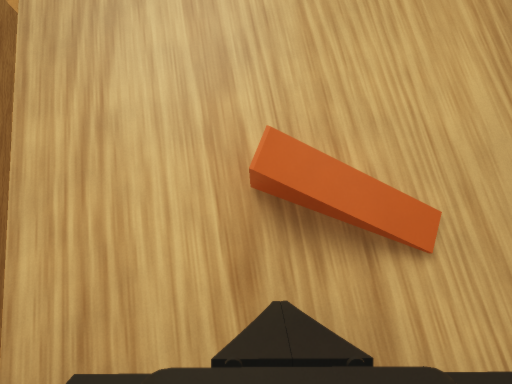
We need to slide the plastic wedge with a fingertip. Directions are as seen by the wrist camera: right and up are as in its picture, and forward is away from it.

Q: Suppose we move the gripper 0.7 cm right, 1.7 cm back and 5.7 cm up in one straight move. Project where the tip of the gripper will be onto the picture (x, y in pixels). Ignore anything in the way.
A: (301, 186)

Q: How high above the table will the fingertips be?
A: 3.9 cm

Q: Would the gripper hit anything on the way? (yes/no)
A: no
